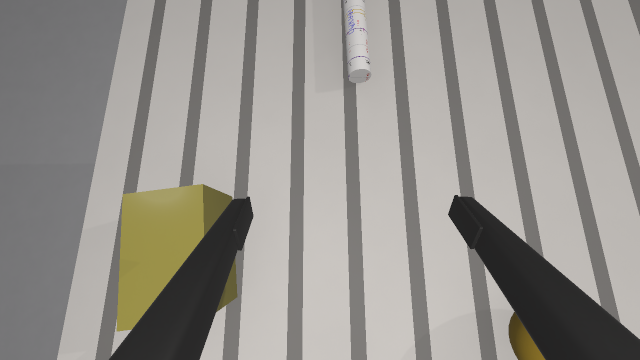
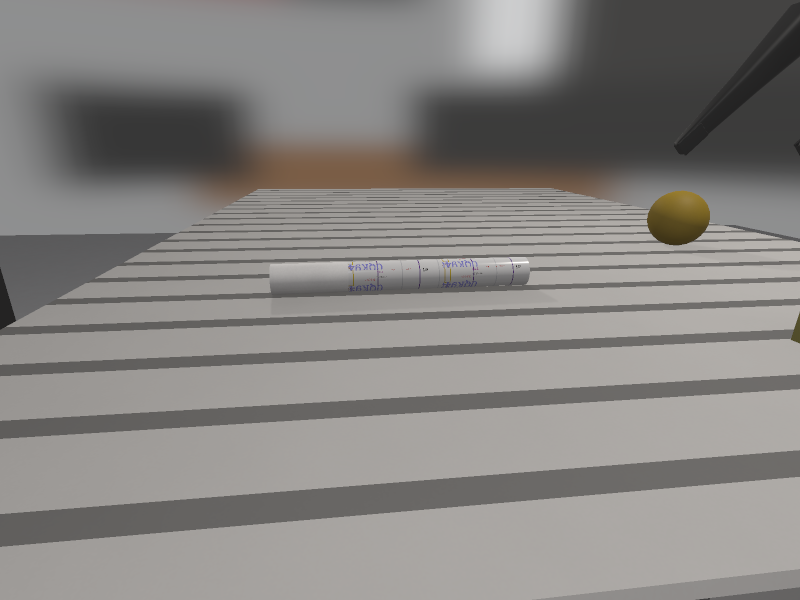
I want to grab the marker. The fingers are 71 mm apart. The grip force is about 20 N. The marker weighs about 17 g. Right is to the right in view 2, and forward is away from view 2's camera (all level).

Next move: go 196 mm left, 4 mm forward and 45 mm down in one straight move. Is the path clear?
Yes.
